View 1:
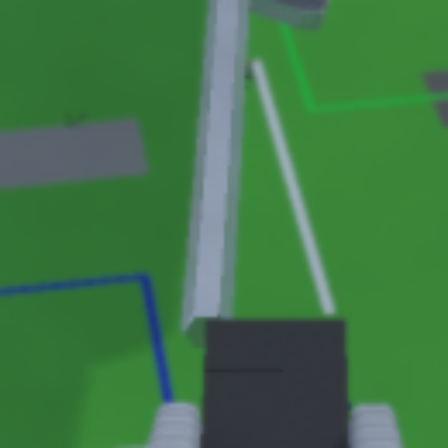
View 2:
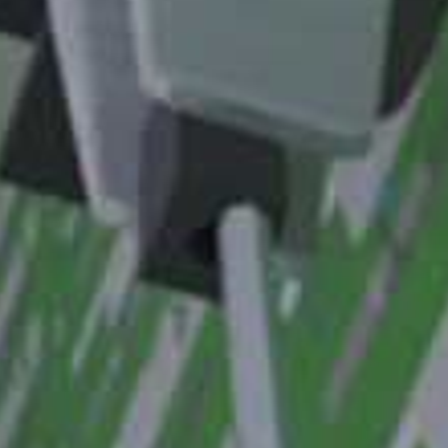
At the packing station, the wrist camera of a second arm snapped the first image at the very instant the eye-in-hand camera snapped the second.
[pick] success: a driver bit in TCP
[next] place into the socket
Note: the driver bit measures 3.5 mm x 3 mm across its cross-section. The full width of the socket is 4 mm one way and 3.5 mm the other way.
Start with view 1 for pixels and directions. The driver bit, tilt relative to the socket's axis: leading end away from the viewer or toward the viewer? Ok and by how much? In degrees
toward, 2.1°
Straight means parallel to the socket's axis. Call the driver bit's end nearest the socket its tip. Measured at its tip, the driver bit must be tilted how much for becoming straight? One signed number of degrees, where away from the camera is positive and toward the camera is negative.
+2.1°
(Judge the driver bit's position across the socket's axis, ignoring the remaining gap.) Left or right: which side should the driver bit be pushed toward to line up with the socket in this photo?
right
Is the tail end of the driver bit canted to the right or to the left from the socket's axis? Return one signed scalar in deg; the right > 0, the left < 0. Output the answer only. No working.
0.9
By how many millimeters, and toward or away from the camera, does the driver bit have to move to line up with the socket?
1 mm toward the camera.
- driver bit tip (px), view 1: (206, 332)
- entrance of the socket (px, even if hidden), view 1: (275, 369)
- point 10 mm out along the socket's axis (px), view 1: (275, 278)
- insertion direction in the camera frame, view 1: [-0.01, 0.56, -0.83]
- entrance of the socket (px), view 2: (212, 245)
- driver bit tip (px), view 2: (244, 224)
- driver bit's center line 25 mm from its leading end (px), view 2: (264, 421)
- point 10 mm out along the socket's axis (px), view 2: (214, 314)
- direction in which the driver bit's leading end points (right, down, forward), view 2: [-0.04, -0.53, 0.85]
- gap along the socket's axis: 5 mm
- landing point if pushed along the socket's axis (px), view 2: (242, 193)
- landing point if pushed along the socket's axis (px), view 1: (204, 376)
